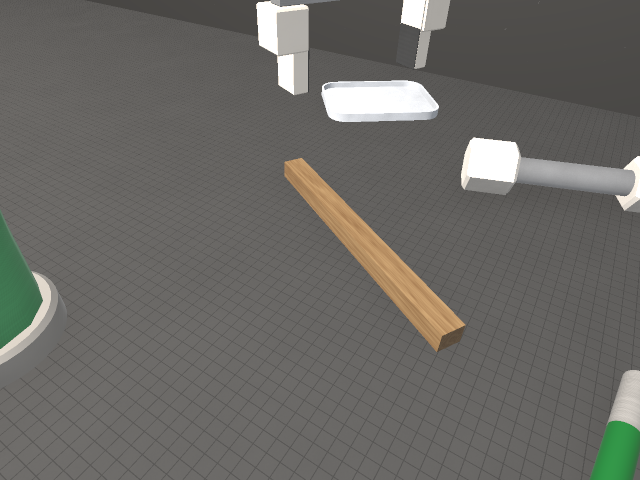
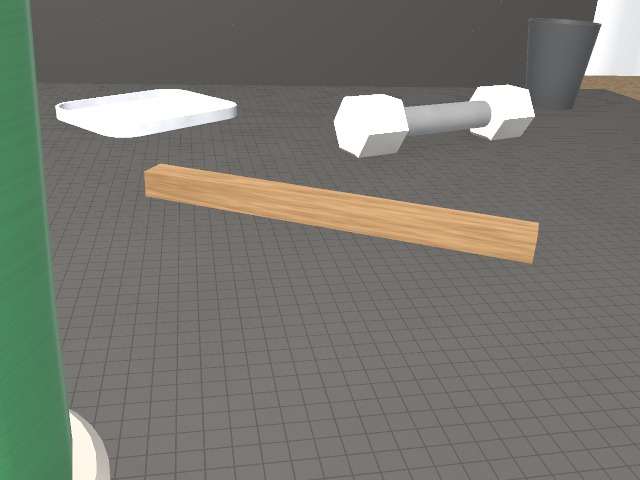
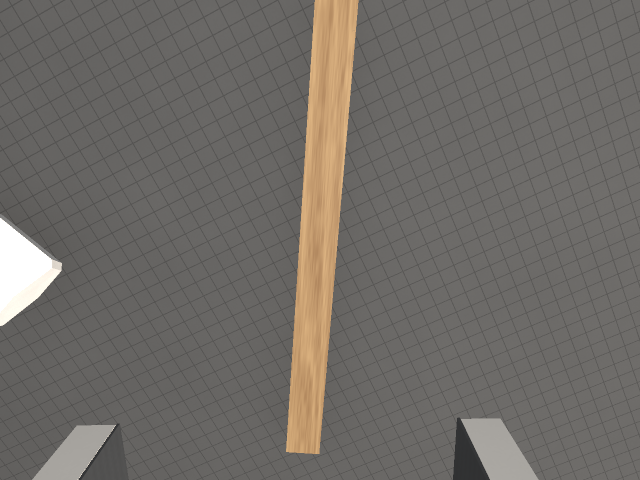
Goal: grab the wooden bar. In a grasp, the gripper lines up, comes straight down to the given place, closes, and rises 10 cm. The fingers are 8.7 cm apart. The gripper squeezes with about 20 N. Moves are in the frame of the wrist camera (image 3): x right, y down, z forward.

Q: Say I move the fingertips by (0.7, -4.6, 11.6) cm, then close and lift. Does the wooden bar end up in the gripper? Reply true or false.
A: true

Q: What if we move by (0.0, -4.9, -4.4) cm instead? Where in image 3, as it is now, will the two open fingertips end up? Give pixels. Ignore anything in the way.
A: (3, 290) and (539, 280)

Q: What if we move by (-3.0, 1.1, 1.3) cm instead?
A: (43, 470) and (338, 466)

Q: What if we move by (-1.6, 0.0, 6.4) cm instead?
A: (157, 377) and (367, 373)

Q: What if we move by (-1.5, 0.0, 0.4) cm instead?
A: (77, 447) and (395, 441)

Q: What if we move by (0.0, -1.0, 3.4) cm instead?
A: (170, 374) and (423, 369)

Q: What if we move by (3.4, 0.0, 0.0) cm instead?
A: (252, 454) and (582, 448)

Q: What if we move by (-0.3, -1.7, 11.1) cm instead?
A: (215, 315) and (382, 312)
